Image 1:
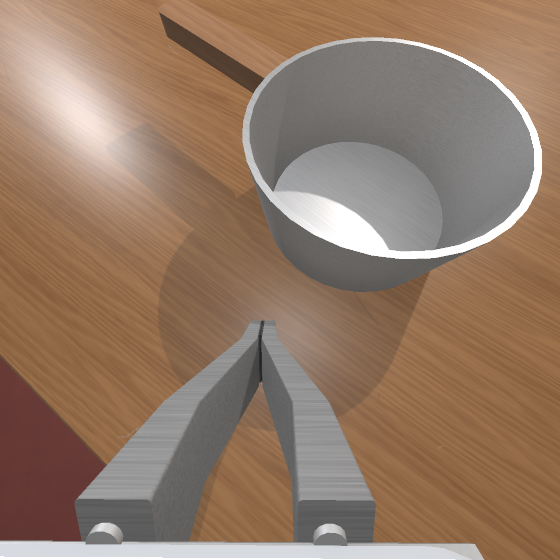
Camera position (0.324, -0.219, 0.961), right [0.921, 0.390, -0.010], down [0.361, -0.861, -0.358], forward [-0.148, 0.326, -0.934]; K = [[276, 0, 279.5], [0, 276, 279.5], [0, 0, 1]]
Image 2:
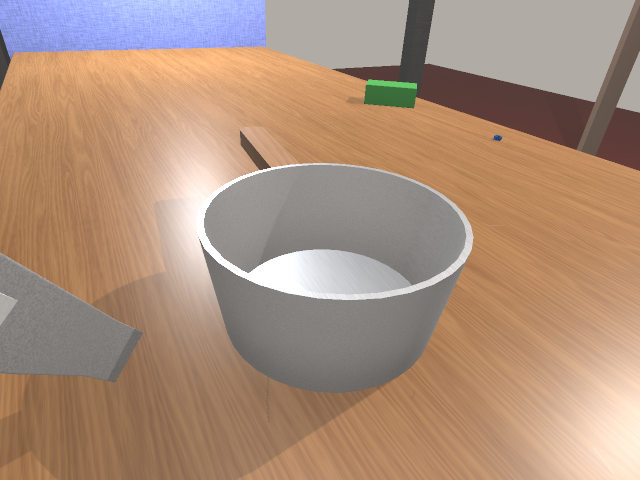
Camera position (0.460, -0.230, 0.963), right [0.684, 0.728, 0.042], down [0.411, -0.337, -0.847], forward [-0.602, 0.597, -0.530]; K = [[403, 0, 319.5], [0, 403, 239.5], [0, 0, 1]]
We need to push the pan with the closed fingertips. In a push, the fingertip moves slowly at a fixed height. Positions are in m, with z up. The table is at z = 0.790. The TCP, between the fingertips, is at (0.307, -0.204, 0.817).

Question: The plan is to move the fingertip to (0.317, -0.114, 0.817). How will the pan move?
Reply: It slides along with almost no turn.
